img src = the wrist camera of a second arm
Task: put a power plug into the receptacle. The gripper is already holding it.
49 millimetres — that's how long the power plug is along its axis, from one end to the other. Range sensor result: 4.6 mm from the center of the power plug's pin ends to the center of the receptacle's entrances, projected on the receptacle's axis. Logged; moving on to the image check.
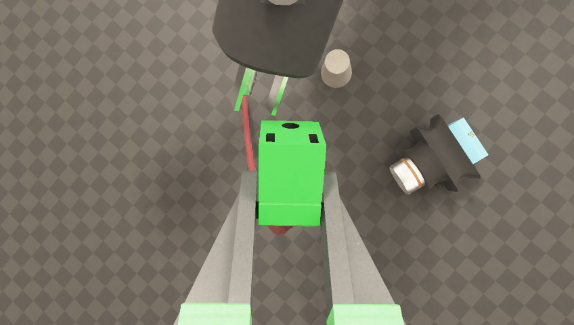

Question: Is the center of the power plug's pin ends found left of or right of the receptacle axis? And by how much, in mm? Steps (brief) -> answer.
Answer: Tip at (248,101), receptacle at (291,132)
Gap along the axis ≈ 4.6 mm
Pushed straight in, it lands at (248,114)
Its miss has a component of 42.8 px left
Scale that way ≈ 3.08 px/mm
Offset = 42.8 / 3.08 = 13.9 mm
So: left, 13.9 mm

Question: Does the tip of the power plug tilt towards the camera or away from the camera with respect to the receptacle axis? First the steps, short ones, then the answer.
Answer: If it were straight, the power plug would be seen about 75° from end-on
It's seen about 65° from end-on
Its tail end leans 75 - 65 = 10° towards the camera, so its tip points away from the camera
So: away

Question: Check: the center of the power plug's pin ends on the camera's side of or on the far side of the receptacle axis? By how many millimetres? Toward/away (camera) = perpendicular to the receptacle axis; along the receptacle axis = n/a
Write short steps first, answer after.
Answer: Tip at (248,101), receptacle at (291,132)
Gap along the axis ≈ 4.6 mm
Pushed straight in, it lands at (248,114)
Its miss has a component of 16.4 px away from the camera
Scale that way ≈ 0.98 px/mm
Offset = 16.4 / 0.98 = 16.7 mm
So: far side, 16.7 mm

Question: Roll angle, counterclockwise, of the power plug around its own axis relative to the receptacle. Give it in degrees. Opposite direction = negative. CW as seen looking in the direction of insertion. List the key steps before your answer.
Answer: Across its tip, its midline runs from (228,98) to (267,104)
Matched to the receptacle, that would run from (228,95) to (268,107)
So it's rolled about 20° counterclockwise
So: +20

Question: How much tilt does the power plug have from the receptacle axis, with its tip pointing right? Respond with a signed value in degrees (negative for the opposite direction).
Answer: -16

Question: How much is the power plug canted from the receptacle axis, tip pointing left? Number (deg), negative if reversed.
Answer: +16
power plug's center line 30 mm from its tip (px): (274,13)
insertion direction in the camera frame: [-0.04, 0.91, 0.41]
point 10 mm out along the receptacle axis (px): (292,99)
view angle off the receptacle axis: 70°
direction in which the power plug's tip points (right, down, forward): [-0.31, 0.79, 0.52]
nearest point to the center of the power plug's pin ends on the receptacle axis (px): (291,117)
